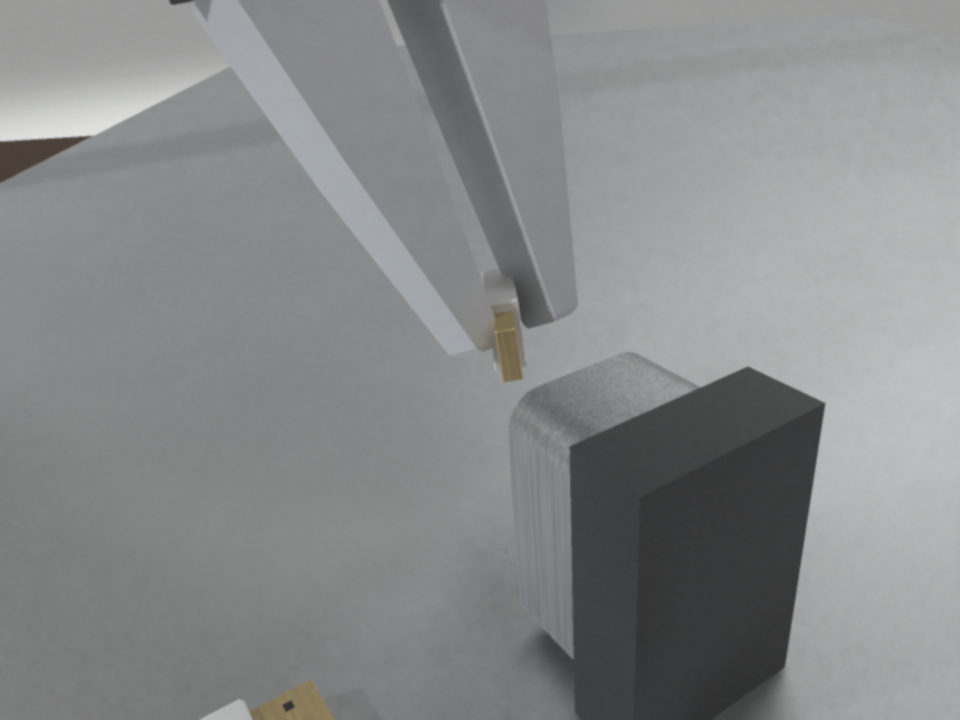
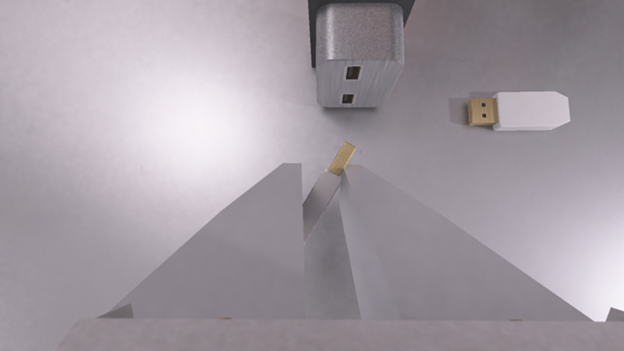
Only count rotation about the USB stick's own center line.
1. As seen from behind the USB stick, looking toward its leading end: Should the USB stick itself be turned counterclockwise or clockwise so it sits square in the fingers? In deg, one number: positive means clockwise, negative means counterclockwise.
3
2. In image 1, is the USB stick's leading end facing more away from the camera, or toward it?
Toward
